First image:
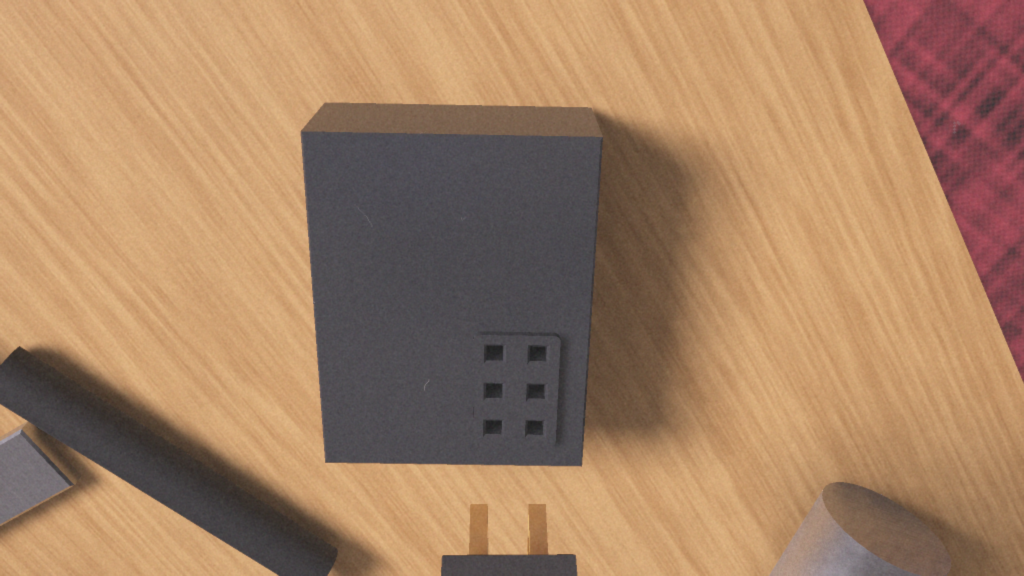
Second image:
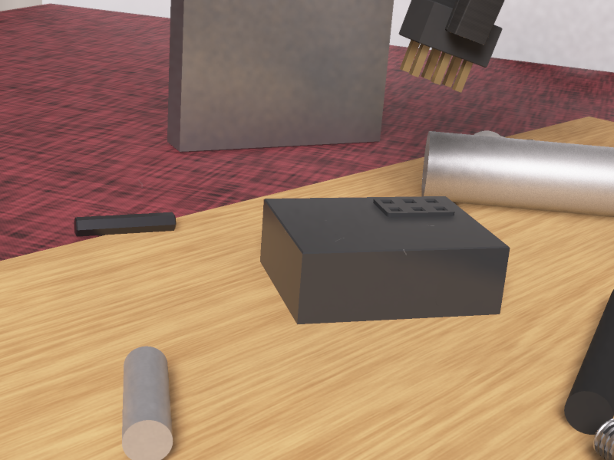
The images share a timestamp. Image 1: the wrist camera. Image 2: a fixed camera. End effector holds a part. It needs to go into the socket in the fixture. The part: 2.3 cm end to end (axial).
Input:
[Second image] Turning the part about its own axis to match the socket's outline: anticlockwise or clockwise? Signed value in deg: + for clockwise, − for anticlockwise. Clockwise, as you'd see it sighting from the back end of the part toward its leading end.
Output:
1
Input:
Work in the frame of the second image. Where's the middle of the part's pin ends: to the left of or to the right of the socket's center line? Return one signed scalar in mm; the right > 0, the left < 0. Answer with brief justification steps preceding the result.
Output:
Leading end at [430, 80], socket at [413, 205]
Gap along the axis ≈ 42.4 mm
Pushed straight in, it lands at [415, 206]
Its miss has a component of 2.2 px to the right
Scale that way ≈ 3.0 px/mm
Offset = 2.2 / 3.0 = 0.7 mm
Answer: 0.7
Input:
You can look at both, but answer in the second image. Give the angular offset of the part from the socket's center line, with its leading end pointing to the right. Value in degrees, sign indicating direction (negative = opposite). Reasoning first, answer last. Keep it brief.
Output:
Leading end at [430, 80]
10 mm back along its center line: [442, 50]
If it were straight, that would be at [433, 49]
The difference has a component of 8.3 px to the right
At about 3.18 px/mm, that's 8.3 / 3.18 = 2.6 mm
Its back end leans asin(2.6 / 10) = 15° that way, so its leading end points to the left
Answer: -15
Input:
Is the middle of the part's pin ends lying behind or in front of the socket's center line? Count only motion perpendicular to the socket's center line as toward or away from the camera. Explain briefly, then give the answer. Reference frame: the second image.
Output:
The second image: leading end at [430, 80], socket at [413, 205]
The first image: leading end at [507, 542], socket at [515, 392]
Let g be the gap along the axis, d the offset away from the second image's camera, and s the offset to the right in the second image
s ≈ 0.7 mm
In the second image it looks 40.1 mm out along the axis: 0.95 g + 0.3 d = 40.1
In the first image it looks -1.6 mm across the axis (right is positive): 0.9 d - 0.43 s = -1.6
Solving: g = 42.7 mm, d = -1.4 mm
Answer: in front
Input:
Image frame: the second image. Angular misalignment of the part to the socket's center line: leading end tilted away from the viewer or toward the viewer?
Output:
toward
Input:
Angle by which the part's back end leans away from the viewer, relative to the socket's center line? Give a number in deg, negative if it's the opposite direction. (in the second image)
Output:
7
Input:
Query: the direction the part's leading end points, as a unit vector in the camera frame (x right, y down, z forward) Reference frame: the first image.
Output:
[-0.01, -0.65, 0.76]
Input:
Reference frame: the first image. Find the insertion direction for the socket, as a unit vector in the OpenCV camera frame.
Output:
[0.00, -0.41, 0.91]
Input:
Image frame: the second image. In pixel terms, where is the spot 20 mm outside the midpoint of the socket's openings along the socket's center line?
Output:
[420, 147]
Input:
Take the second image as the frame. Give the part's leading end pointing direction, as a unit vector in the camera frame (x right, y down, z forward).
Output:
[-0.34, 0.91, 0.23]
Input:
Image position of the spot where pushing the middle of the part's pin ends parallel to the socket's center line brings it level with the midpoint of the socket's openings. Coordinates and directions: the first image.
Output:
[507, 393]
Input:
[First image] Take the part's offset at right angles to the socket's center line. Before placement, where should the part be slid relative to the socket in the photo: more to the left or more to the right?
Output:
It should be slid more to the right.
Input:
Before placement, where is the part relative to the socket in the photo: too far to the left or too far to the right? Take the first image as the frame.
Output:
It's too far to the left.
